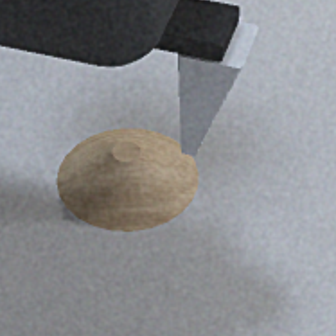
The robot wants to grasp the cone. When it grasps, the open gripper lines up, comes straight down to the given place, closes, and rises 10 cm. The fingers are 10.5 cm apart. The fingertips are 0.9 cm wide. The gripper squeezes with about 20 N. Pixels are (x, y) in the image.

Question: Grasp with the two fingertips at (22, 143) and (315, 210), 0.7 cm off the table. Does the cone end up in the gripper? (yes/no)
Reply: no
